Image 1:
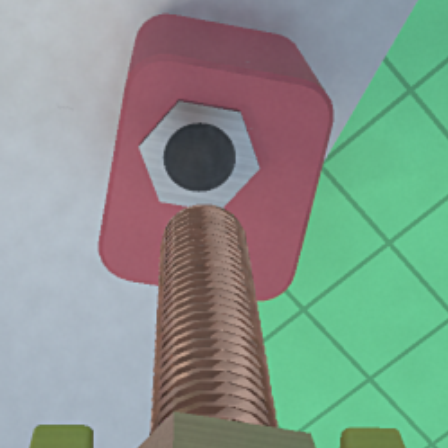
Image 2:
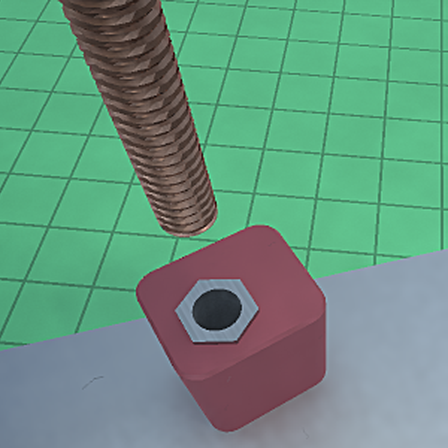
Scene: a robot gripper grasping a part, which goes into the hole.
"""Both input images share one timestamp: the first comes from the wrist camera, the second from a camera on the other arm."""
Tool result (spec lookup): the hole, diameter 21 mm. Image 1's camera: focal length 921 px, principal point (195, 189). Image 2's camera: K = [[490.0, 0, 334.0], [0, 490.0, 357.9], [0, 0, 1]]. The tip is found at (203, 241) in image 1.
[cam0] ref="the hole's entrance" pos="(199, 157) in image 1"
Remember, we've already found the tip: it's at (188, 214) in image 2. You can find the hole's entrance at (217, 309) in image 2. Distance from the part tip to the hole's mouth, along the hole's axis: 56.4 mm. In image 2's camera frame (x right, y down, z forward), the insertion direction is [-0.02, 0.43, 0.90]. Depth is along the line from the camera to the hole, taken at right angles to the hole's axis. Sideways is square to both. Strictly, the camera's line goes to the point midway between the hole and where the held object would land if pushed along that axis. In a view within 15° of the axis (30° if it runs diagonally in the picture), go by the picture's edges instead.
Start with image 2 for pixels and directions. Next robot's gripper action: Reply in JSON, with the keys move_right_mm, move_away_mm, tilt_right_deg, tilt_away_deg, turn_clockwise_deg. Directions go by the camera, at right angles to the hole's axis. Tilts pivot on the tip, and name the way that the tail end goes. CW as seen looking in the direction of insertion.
{"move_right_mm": -2.2, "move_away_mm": -0.3, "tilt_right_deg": 0, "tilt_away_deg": 0, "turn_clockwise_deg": 0}

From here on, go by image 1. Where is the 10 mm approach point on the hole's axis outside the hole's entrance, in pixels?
(200, 168)

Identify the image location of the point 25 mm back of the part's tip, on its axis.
(206, 289)

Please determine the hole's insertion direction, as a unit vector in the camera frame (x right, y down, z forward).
[-0.02, -0.34, 0.94]

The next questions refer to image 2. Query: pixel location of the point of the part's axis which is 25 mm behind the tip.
(165, 152)

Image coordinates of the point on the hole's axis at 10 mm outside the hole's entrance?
(212, 296)

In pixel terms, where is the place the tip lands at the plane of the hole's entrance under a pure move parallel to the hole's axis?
(221, 307)

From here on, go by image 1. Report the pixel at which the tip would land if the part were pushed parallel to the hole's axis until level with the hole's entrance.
(198, 164)
